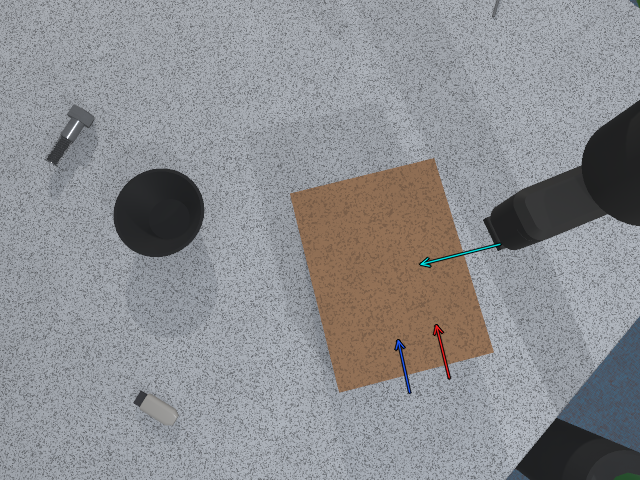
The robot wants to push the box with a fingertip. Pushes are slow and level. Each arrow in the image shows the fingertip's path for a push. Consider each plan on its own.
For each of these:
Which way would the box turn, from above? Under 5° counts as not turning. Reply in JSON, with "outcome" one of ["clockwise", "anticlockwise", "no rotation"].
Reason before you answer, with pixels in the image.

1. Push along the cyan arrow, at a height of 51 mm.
Center of mass: (383, 274)
Path: (500, 244) to (421, 264)
The line of the push goes through the center of mass.
That leaves almost no lever to turn it.
Answer: {"outcome": "no rotation"}

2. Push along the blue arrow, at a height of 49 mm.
Center of mass: (383, 274)
Path: (409, 392) to (398, 340)
Looking along the push, its line passes 1 mm left of the center of mass.
That leaves almost no lever to turn it.
Answer: {"outcome": "no rotation"}
